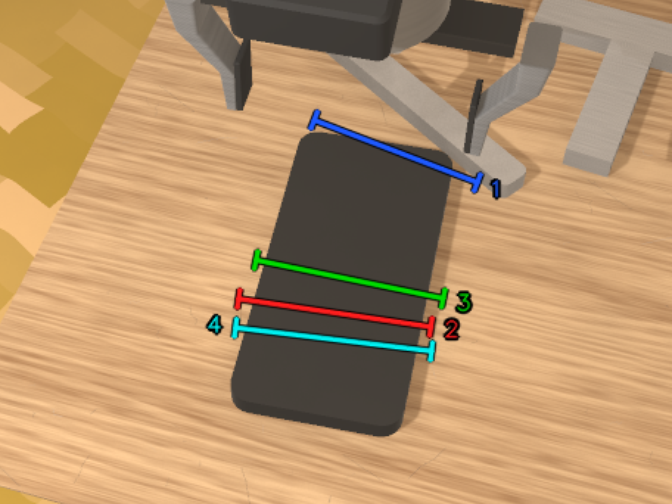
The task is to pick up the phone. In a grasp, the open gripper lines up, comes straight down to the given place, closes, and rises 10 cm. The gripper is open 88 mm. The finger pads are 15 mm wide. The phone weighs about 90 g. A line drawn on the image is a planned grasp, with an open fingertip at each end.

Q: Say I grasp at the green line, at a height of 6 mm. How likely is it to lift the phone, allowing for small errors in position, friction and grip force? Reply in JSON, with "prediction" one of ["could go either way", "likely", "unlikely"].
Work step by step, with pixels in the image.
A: Open fingertips: (256, 260) and (443, 298)
Way in: clear.
The fingers overlap it by 4 mm from their tips.
Width at the pads: 76 mm
Once gripped, the pads press on it head-on.
Weight: about 90 g
Center of mass: (347, 273), 4 mm horizontally from the middle of where it's gripped
The pads can hold that.
Answer: {"prediction": "likely"}
